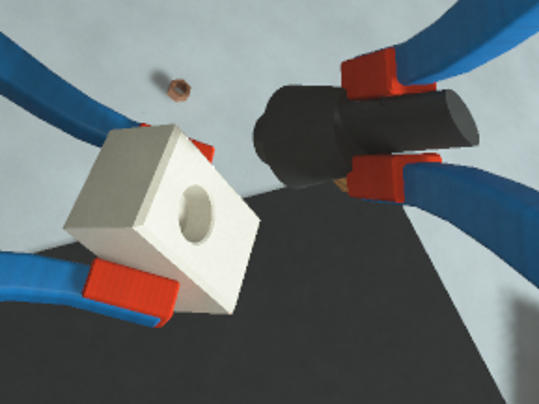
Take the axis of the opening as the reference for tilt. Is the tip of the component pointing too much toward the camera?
No

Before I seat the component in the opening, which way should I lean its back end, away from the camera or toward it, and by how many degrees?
Away from the camera, by 10 degrees.

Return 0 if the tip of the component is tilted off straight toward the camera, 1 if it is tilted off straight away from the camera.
1

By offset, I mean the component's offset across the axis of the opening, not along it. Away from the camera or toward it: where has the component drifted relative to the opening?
Away from it

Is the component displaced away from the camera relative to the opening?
Yes

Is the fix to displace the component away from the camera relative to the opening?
No

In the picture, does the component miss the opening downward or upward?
It misses upward in the picture.
